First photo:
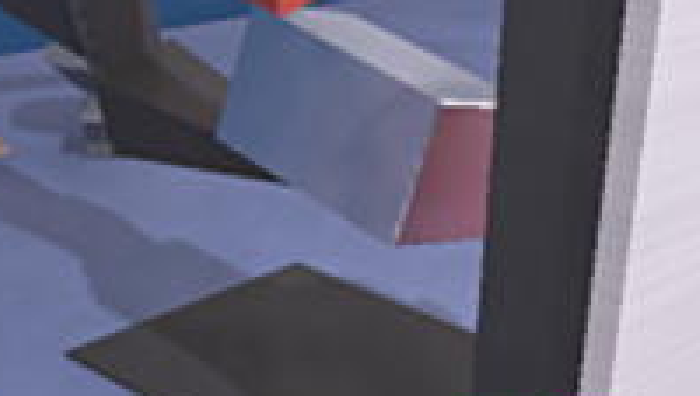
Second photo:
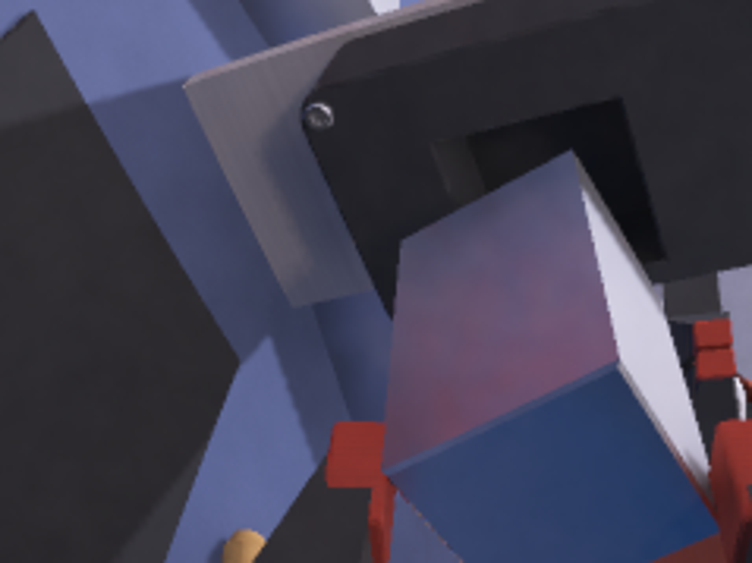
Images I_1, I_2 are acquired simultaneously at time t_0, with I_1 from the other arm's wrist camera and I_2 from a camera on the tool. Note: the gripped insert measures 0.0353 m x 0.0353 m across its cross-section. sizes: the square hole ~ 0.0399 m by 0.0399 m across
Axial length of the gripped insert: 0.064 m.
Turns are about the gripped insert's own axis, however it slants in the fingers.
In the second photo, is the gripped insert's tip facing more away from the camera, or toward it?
away
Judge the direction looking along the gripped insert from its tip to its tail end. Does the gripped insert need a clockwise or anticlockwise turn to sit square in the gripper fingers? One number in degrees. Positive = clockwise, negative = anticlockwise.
-30
